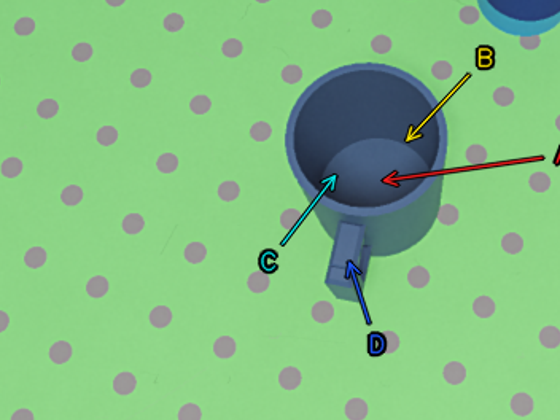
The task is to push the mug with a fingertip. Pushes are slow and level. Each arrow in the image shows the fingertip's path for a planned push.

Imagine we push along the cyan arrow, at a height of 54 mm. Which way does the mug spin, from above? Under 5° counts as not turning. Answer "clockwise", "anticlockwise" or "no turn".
clockwise
